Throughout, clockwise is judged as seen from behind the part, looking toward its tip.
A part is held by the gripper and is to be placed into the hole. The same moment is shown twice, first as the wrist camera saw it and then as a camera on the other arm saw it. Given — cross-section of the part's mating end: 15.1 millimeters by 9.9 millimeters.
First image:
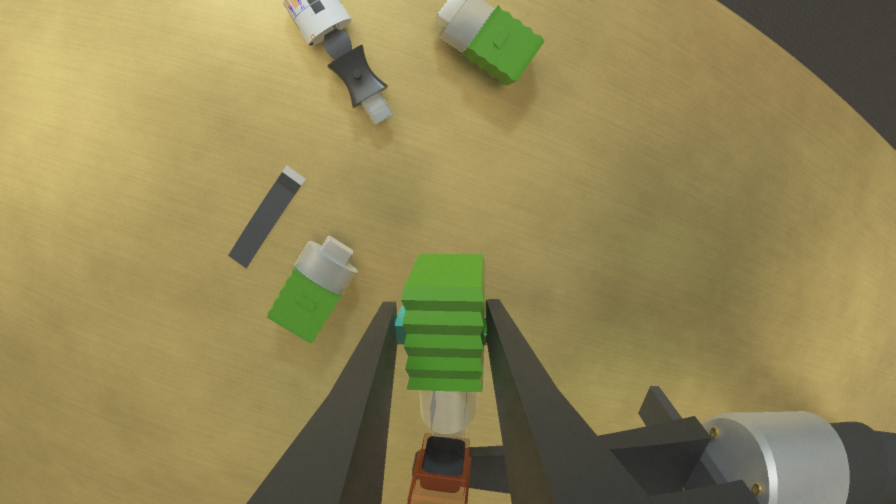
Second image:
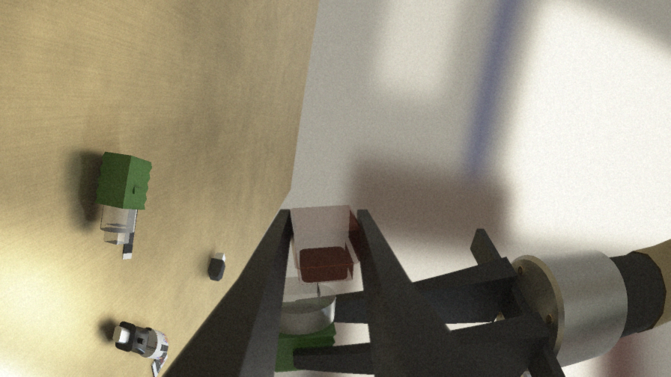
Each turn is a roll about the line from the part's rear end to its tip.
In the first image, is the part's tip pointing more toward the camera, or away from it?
Away

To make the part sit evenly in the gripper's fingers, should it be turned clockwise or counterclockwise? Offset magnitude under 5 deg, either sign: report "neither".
Counterclockwise

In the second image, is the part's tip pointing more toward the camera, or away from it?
Toward

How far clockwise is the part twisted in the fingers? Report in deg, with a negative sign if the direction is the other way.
6
